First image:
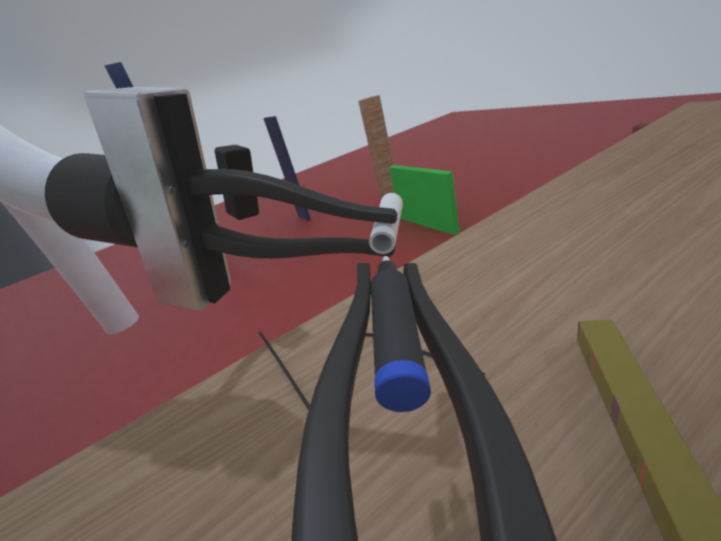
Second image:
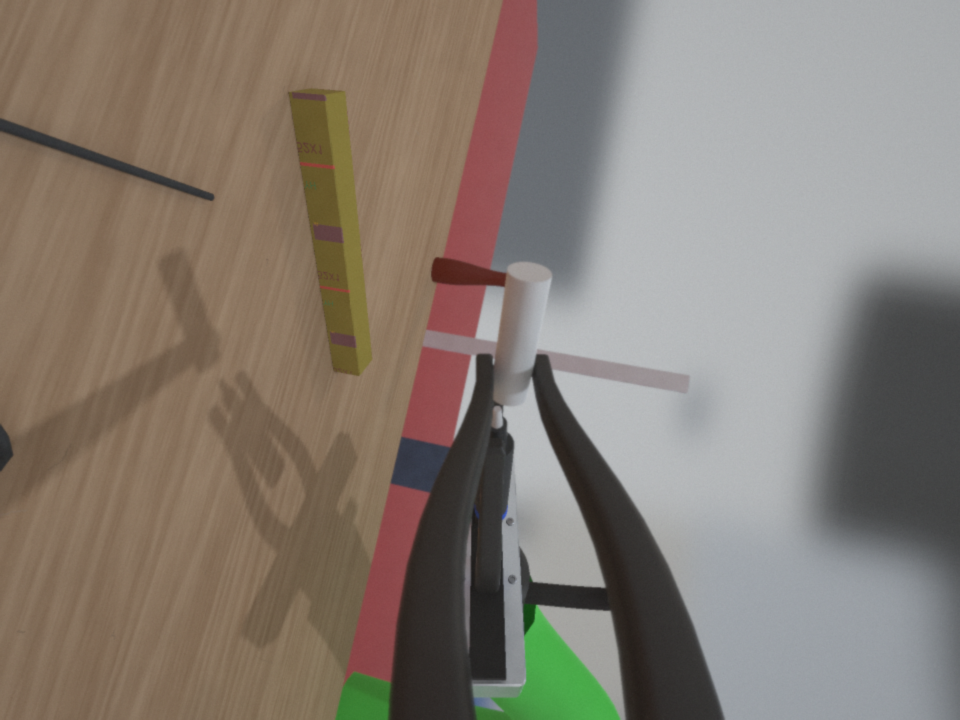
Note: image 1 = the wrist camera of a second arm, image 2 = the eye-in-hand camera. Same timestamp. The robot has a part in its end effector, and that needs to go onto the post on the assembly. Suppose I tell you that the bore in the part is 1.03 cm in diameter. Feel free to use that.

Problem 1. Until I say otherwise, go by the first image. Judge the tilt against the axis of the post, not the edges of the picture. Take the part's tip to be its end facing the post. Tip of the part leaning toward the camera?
No
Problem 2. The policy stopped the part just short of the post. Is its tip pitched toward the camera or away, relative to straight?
Its tip is pitched away from the camera.
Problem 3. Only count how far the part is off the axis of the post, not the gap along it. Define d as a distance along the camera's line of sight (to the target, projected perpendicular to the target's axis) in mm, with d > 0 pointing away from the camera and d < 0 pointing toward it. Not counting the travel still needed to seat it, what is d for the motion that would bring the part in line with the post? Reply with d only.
3.8
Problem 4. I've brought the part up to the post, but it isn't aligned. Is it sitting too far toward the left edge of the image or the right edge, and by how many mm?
The left edge, 0.9 mm
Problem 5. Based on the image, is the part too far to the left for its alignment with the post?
Yes
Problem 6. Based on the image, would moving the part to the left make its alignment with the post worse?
Yes
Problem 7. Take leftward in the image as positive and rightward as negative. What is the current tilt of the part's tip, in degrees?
10.6°
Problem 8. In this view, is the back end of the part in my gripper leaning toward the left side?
No
